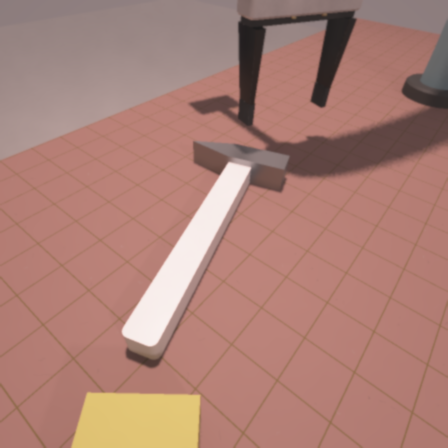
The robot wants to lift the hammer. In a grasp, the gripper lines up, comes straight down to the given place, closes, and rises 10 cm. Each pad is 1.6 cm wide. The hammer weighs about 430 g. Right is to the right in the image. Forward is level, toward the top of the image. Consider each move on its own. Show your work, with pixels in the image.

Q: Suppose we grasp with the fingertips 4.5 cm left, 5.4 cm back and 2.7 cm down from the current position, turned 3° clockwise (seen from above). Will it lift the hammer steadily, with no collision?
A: Open fingertips: (200, 171) and (278, 151)
Their height above the table: 1.6 cm
Way in: clear.
The fingers overlap it by 0.9 cm from their tips.
Width at the pads: 4.4 cm
Once gripped, the pads press on it about 15° from head-on.
Weight: about 430 g
Center of mass: (242, 170), 1.1 cm horizontally from the middle of where it's gripped
The pads can hold that.
Answer: Yes.

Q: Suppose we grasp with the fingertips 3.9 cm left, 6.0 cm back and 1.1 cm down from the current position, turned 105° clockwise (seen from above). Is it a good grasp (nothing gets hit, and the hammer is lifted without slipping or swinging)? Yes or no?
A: Open fingertips: (236, 127) and (266, 177)
Their height above the table: 3.2 cm
Way in: clear.
Between the pads: nothing. They close 0.7 cm short of it.
Answer: No
